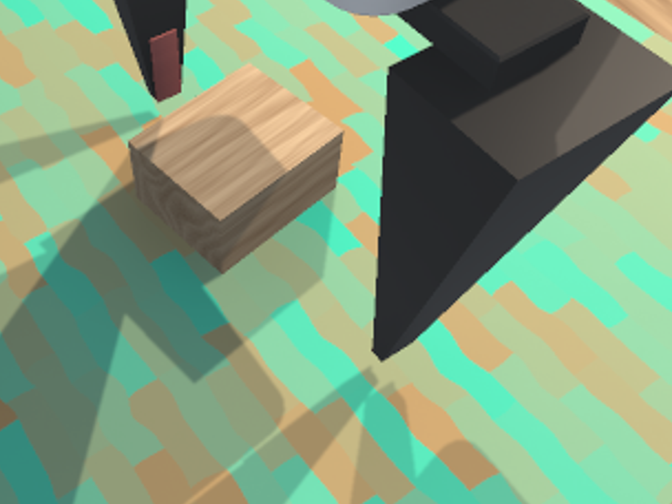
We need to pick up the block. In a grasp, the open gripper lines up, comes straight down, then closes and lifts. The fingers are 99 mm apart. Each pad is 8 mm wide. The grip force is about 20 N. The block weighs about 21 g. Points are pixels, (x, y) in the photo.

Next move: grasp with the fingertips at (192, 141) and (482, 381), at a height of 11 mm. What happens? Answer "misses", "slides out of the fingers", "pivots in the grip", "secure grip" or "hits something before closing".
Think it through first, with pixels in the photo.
Way in: a finger hits the block at (201, 105).
Answer: hits something before closing
